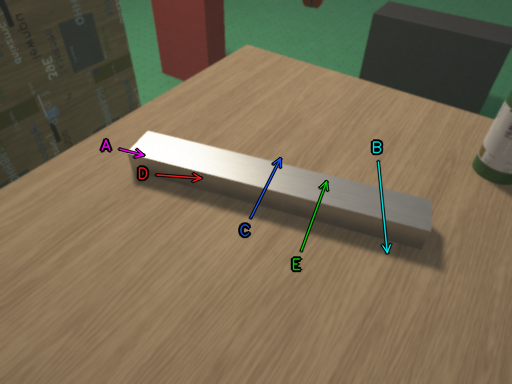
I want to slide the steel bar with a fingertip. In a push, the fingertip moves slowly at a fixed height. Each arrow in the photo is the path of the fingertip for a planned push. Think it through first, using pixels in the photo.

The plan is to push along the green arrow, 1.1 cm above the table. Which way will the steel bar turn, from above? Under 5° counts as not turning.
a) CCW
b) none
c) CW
Center of mass: [270, 184]
Path: [301, 250] to [326, 181]
Looking along the push, its line passes 4.7 cm right of the center of mass.
Pushing on the right turns it counterclockwise.
Answer: a
